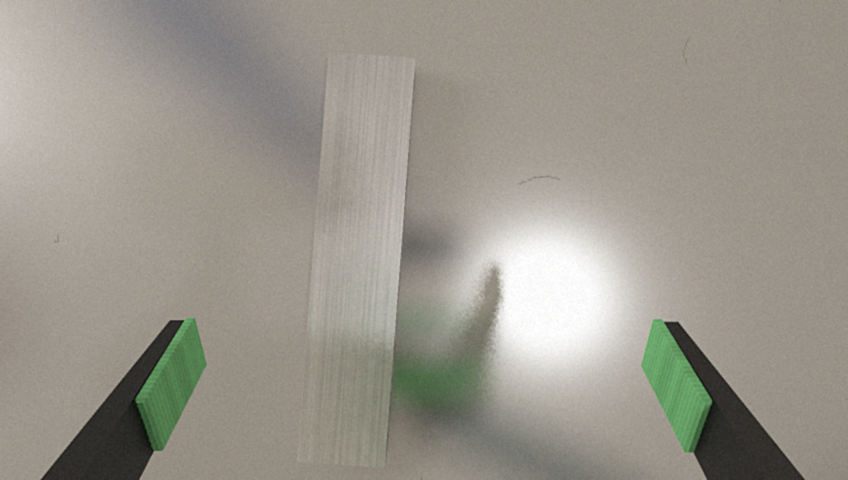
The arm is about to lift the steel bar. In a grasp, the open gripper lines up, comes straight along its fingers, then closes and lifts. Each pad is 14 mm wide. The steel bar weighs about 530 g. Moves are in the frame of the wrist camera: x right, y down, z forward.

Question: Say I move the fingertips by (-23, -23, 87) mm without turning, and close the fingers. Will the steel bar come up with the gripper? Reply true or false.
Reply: true

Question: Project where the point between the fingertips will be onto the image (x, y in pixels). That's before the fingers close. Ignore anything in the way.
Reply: (364, 240)

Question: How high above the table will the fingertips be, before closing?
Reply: 10 mm

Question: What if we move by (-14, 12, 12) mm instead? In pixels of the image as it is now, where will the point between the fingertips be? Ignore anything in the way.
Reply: (369, 378)

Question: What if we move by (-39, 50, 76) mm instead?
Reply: (317, 438)
